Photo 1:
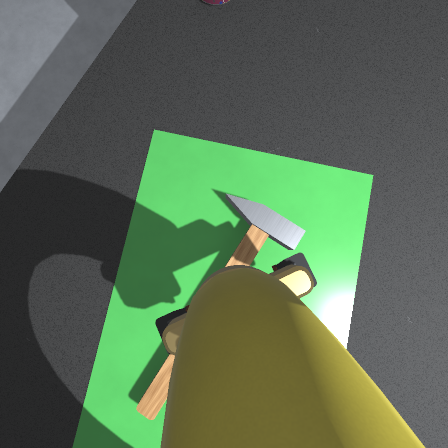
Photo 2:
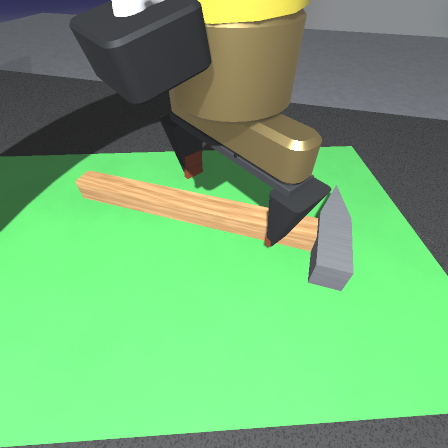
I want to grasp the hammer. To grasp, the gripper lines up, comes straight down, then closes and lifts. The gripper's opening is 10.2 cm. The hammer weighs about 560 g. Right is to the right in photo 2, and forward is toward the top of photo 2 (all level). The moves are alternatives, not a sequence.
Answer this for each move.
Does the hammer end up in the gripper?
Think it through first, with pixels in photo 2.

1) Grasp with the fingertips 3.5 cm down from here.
Open fingertips: (198, 202) and (266, 262)
Their height above the table: 0.4 cm
Way in: a finger hits the hammer at (192, 192).
Answer: No

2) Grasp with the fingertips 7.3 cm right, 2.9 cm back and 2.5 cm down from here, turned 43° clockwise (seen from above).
Open fingertips: (324, 300) and (303, 206)
Their height above the table: 1.4 cm
Way in: clear.
The fingers overlap it by 1.3 cm from their tips.
Width at the pads: 6.4 cm
Once gripped, the pads press on it about 15° from head-on.
Weight: about 560 g
Center of mass: (309, 233), 1.6 cm horizontally from the middle of where it's gripped
The pads can hold that.
Answer: Yes

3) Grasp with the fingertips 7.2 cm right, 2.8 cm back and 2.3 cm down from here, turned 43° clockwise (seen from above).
Open fingertips: (323, 298) and (302, 204)
Their height above the table: 1.6 cm
Way in: clear.
The fingers overlap it by 1.1 cm from their tips.
Width at the pads: 6.4 cm
Once gripped, the pads press on it about 15° from head-on.
Weight: about 560 g
Center of mass: (309, 233), 1.7 cm horizontally from the middle of where it's gripped
The pads can hold that.
Answer: Yes

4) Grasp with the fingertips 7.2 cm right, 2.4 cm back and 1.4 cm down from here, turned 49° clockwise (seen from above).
Open fingertips: (318, 286) and (309, 195)
Their height above the table: 2.4 cm
Way in: clear.
The fingers overlap it by 0.3 cm from their tips.
They meet a corner or a slope.
That's too steep for friction to hold.
Answer: No

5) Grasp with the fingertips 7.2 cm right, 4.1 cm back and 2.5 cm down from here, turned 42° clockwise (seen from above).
Open fingertips: (329, 316) and (303, 215)
Their height above the table: 1.3 cm
Way in: clear.
The fingers overlap it by 1.4 cm from their tips.
Width at the pads: 6.2 cm
Once gripped, the pads press on it about 10° from head-on.
Weight: about 560 g
Center of mass: (309, 233), 1.7 cm horizontally from the middle of where it's gripped
The pads can hold that.
Answer: Yes
